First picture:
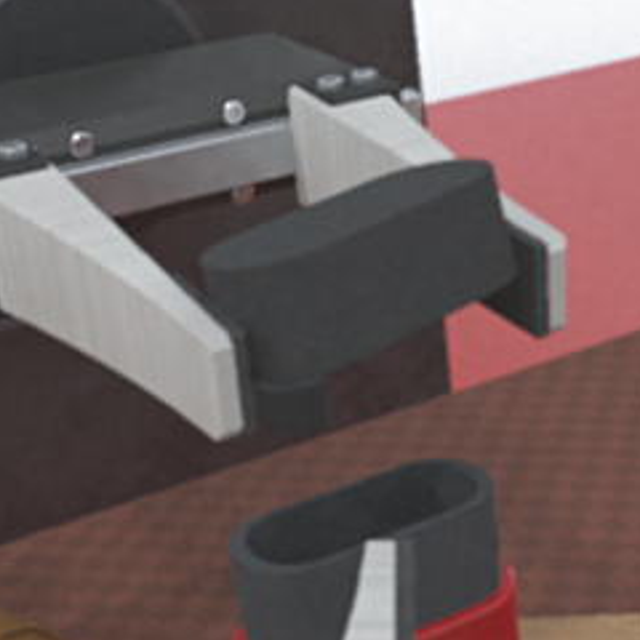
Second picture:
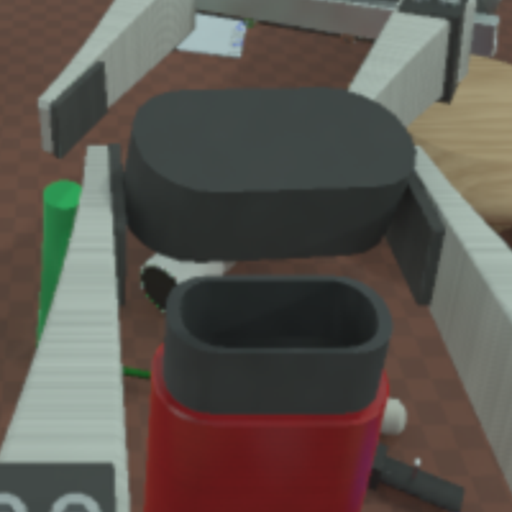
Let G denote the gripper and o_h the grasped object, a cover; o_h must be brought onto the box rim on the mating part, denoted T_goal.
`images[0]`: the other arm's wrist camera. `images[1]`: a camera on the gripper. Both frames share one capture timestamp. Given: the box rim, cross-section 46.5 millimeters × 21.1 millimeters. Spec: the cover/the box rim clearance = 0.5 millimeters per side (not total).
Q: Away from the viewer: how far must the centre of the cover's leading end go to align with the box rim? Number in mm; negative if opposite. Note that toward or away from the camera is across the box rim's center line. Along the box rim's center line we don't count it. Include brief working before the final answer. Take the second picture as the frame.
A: The second picture: lower end at (253, 206), box rim at (278, 312)
The first picture: lower end at (378, 317), box rim at (363, 511)
Let g be the gap along the axis, d the offset away from the second picture's camera, and s the offset to the right in the second picture
s ≈ -7.4 mm
In the second picture it looks 18.1 mm out along the axis: 0.7 g + 0.71 d + 0.02 s = 18.1
In the first picture it looks 30.5 mm out along the axis: 0.88 g - 0.47 d - 0.08 s = 30.5
Solving: g = 31.3 mm, d = -5.1 mm
Final answer: +5.1
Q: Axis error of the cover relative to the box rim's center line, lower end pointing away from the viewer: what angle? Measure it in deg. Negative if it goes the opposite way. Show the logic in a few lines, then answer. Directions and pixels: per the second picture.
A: If it were straight, the cover would be seen about 50° from end-on
It's seen about 46° from end-on
Its tail end leans 50 - 46 = 4° toward the viewer, so its lower end points away from the viewer
Final answer: +4
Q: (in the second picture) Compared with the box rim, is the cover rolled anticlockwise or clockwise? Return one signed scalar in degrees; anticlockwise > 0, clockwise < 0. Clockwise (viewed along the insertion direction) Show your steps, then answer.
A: Across its lower end, its midline runs from (121, 211) to (379, 201)
Matched to the box rim, that would run from (119, 196) to (386, 216)
So it's rolled about 9° anticlockwise
Final answer: +9
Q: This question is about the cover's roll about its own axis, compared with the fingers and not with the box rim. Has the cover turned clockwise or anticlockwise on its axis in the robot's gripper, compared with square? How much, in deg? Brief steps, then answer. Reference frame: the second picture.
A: Across its lower end, its midline runs from (121, 211) to (379, 201)
Square in the fingers, that would run from (119, 196) to (386, 215)
So it's rolled about 8° anticlockwise
Final answer: Anticlockwise, 8°
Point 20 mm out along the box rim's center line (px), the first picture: (349, 402)
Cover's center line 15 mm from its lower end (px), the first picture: (355, 229)
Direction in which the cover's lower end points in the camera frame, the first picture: [0.24, 0.91, 0.34]
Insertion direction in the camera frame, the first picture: [0.10, 0.91, 0.39]
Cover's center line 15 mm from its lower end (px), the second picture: (271, 149)
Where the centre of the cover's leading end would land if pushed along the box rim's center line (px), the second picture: (239, 323)
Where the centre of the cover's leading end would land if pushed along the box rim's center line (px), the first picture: (398, 488)
